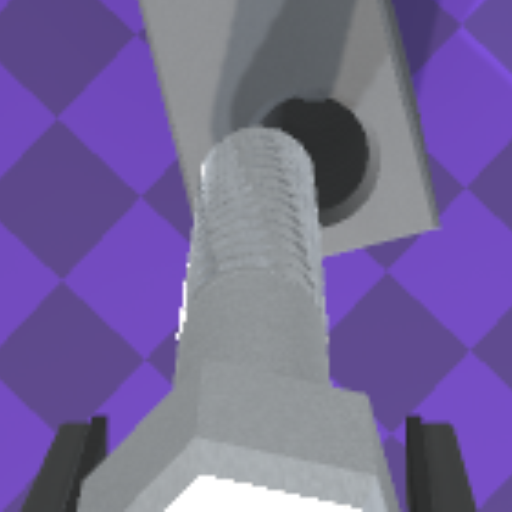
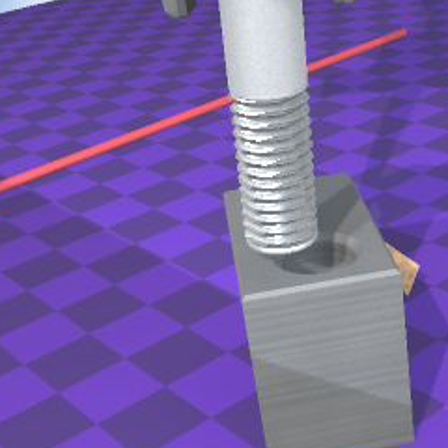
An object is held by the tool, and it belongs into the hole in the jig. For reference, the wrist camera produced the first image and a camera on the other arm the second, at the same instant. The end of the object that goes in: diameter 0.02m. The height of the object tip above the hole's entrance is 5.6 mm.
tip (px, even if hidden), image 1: [257, 181]
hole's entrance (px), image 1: [310, 158]
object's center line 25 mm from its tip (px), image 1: [254, 265]
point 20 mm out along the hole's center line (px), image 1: [308, 216]
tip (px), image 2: [282, 238]
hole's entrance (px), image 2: [317, 252]
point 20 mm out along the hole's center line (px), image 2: [309, 184]
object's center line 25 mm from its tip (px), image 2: [274, 151]
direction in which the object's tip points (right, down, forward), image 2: [0.05, 0.87, 0.48]
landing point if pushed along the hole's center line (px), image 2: [284, 256]
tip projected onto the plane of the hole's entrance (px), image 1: [259, 166]
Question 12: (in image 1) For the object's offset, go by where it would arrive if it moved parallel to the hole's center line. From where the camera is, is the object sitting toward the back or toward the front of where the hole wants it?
back
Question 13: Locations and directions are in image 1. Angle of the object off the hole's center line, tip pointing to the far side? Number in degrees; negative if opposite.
-1
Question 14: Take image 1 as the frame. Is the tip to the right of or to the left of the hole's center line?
left
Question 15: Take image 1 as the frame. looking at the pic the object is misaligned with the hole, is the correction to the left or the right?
to the right
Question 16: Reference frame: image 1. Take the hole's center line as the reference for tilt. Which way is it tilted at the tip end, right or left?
left
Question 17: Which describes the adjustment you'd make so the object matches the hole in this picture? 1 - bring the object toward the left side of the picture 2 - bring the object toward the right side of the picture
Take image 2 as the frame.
2
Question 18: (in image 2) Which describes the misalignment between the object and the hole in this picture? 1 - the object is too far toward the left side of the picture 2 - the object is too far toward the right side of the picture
1
